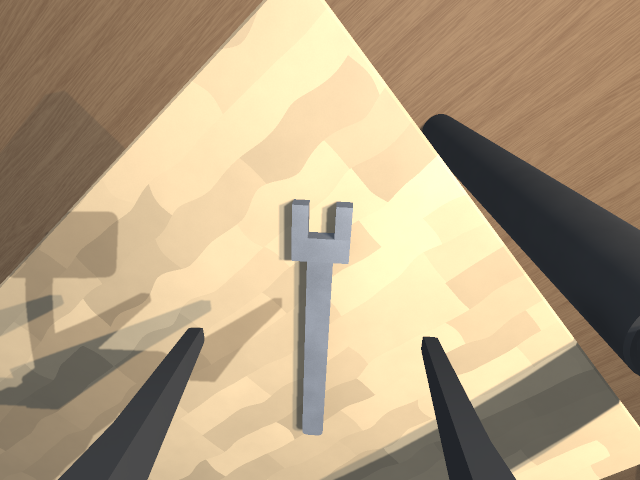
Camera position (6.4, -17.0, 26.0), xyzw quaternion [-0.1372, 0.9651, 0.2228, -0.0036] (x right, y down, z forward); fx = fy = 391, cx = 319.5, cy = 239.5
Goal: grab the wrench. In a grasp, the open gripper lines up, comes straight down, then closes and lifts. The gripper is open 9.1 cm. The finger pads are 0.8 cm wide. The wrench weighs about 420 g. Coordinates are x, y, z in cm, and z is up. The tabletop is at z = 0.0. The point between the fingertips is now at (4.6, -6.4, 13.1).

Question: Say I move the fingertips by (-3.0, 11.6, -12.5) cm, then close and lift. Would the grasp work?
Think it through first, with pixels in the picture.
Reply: Open fingertips: (267, 351) and (375, 356)
Their height above the table: 0.6 cm
Way in: clear.
The fingers overlap it by 0.5 cm from their tips.
Width at the pads: 1.8 cm
Once gripped, the pads press on it head-on.
Weight: about 420 g
Center of mass: (317, 323), 3.0 cm horizontally from the middle of where it's gripped
The pads can hold that.
Answer: Yes.
